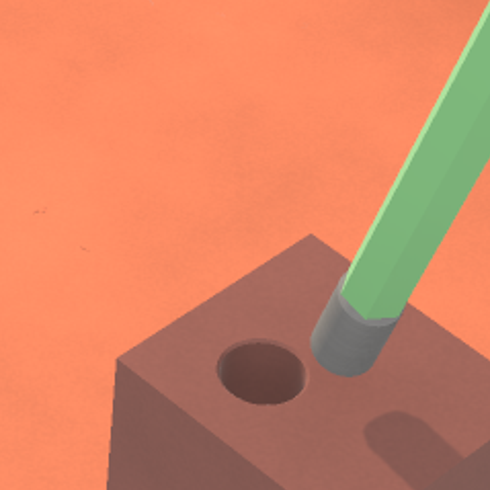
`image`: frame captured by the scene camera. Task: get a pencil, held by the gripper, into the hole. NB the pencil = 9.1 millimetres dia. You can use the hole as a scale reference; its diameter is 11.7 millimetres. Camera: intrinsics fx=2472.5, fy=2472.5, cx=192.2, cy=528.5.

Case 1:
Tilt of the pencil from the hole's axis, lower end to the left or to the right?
Left

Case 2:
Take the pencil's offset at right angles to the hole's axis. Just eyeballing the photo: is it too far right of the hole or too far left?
It's too far right.

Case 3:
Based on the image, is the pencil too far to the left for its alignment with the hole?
No

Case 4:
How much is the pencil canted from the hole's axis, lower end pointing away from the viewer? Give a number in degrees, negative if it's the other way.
11.7

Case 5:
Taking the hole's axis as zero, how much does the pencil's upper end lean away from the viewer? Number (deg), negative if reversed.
-11.7

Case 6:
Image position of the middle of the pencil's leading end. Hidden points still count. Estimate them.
(341, 351)

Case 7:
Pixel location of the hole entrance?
(263, 371)

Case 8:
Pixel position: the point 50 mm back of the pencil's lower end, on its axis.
(465, 125)

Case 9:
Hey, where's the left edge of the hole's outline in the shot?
(220, 364)

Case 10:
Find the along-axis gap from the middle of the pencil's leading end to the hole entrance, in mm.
5 mm

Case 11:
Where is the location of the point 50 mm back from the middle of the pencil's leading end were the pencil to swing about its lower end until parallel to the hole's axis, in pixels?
(393, 47)

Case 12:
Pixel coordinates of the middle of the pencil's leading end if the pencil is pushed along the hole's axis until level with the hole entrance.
(336, 378)

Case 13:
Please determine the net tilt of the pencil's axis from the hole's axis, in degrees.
15.9°
